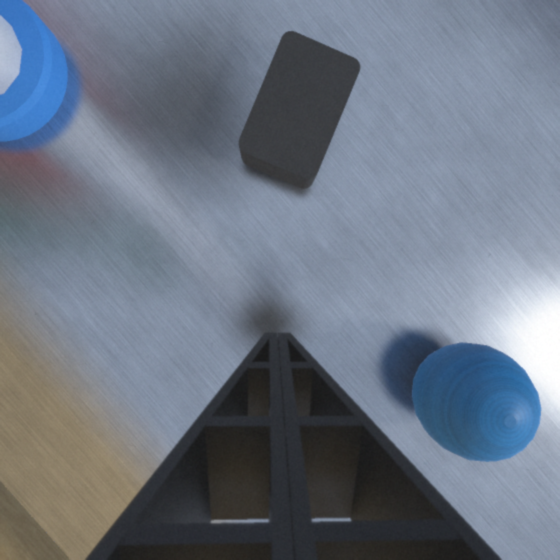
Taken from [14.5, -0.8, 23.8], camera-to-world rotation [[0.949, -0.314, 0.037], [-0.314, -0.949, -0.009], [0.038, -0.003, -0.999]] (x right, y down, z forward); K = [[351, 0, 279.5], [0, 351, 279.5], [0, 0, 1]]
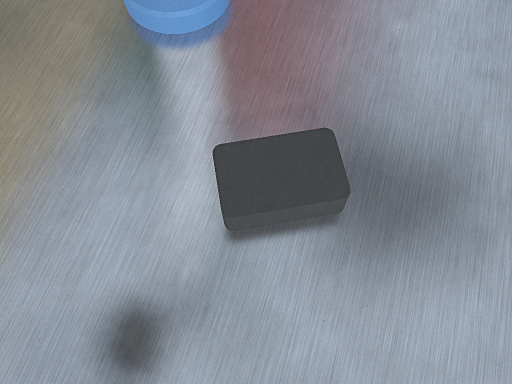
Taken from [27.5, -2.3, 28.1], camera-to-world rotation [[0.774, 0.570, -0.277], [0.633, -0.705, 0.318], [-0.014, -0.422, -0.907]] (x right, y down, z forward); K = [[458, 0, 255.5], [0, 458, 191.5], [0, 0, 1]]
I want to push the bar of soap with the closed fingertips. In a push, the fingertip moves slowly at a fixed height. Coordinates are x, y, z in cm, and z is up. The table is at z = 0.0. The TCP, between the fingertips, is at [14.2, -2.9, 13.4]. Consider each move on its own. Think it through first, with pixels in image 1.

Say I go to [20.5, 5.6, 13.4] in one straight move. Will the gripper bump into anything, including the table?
Path of the gripper's tip: [277, 352] to [386, 17]
Height above the table: 13.4 cm to 13.4 cm
Nothing is in the way.
Answer: No.

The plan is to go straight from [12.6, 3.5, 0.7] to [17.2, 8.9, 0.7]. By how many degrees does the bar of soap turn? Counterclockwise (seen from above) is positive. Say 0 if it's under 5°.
Center of mass: [298, 113]
Path: [217, 227] to [259, 127]
Looking along the push, its line passes 2.1 cm left of the center of mass.
Pushing on the left turns it clockwise.
Answer: -18

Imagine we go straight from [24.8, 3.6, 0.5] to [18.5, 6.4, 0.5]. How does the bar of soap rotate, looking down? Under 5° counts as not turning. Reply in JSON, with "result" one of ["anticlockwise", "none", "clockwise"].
Center of mass: [298, 113]
Path: [390, 171] to [289, 159]
Looking along the push, its line passes 2.8 cm left of the center of mass.
Pushing on the left turns it clockwise.
Answer: {"result": "clockwise"}

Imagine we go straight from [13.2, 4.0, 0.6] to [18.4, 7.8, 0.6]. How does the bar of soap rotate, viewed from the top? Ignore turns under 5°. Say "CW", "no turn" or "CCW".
Center of mass: [298, 113]
Path: [224, 218] to [280, 139]
Looking along the push, its line passes 0.1 cm left of the center of mass.
That leaves almost no lever to turn it.
Answer: no turn

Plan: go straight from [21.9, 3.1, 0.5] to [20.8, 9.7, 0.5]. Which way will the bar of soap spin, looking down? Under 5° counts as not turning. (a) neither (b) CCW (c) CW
Center of mass: [298, 113]
Path: [352, 191] to [306, 102]
Looking along the push, its line passes 1.1 cm right of the center of mass.
Pushing on the right turns it counterclockwise.
Answer: b
